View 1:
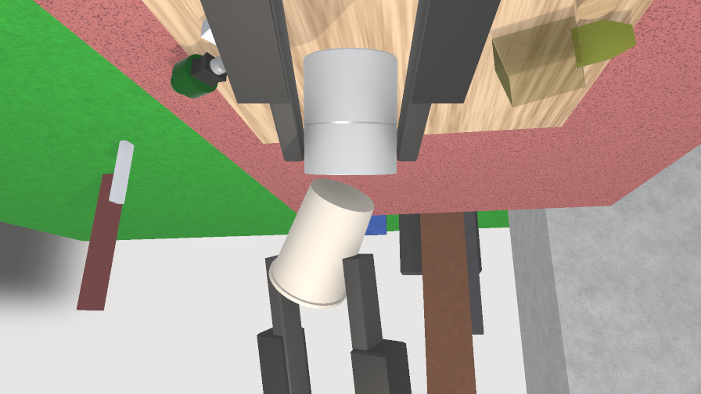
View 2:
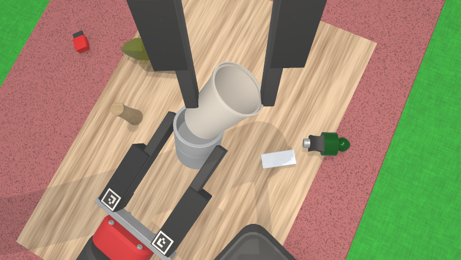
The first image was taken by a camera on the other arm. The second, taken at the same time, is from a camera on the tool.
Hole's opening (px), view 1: [350, 173]
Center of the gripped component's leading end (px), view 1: [343, 194]
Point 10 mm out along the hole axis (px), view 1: [350, 194]
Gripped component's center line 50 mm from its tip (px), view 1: [309, 277]
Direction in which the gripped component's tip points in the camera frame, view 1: [0.35, -0.87, -0.35]
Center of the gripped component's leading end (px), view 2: [202, 120]
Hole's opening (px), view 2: [199, 123]
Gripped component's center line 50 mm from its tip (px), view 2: [237, 89]
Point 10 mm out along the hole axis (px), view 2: [199, 118]
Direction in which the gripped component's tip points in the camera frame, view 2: [-0.56, 0.40, 0.73]
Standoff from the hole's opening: 10 mm
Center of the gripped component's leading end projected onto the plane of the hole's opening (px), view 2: [202, 126]
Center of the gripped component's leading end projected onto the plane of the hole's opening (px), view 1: [343, 173]
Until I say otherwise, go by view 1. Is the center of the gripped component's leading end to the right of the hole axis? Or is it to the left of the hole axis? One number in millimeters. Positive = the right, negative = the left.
-4
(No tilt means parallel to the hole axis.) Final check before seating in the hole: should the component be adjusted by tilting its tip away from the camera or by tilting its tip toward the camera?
It should be adjusted by tilting its tip 17° away from the camera.
